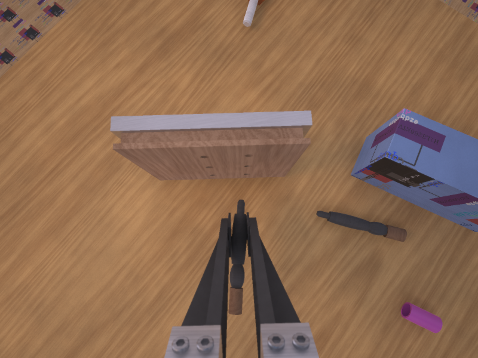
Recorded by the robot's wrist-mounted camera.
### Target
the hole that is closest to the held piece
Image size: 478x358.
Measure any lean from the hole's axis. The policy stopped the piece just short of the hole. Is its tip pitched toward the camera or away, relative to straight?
Its tip is pitched away from the camera.

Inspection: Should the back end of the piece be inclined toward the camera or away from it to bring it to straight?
The back end should be inclined 5° away from the camera.

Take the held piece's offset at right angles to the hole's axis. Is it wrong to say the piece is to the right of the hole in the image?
Yes

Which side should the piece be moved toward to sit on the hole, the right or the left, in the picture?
right

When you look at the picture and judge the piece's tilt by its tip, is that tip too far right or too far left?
The tip is too far right.

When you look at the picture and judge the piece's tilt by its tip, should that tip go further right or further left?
The tip should go further left.
